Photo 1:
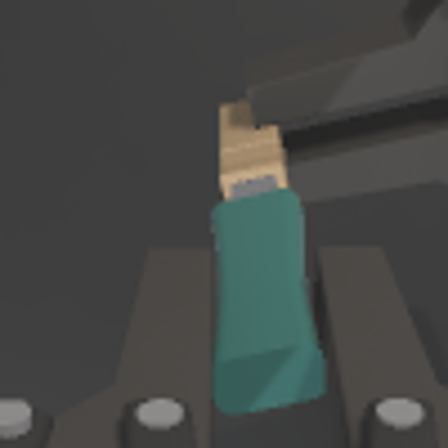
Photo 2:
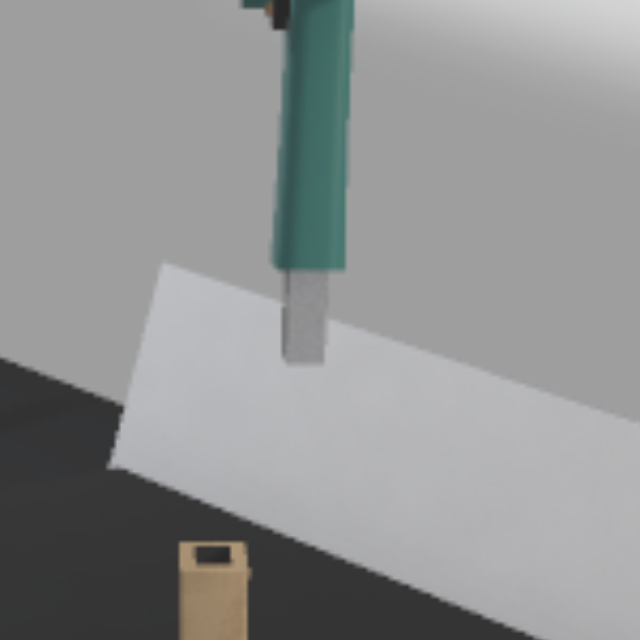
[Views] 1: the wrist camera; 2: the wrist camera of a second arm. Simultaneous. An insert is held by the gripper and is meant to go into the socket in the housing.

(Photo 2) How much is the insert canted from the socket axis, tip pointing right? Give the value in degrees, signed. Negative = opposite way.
0

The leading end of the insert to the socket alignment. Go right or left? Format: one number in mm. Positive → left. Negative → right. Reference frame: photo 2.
+10.6

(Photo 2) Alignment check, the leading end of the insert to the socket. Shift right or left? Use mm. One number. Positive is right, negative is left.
-10.6

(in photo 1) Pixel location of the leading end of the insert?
(255, 191)

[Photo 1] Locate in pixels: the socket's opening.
(255, 190)

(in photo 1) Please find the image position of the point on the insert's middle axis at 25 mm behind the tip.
(260, 255)

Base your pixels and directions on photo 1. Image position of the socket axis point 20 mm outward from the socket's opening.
(258, 234)

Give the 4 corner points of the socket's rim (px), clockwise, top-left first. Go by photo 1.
(232, 183), (272, 174), (278, 197), (238, 206)

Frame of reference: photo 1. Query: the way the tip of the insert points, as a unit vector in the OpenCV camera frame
[0.00, -0.41, 0.91]

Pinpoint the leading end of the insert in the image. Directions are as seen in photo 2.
(301, 359)

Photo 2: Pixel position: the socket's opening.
(212, 555)

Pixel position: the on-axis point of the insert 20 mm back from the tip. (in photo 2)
(310, 182)

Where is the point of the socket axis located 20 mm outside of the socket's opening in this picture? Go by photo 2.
(215, 405)

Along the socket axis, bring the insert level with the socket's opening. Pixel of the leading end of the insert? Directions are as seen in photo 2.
(292, 560)

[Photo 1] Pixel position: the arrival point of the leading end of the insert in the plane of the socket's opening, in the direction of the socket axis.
(252, 137)
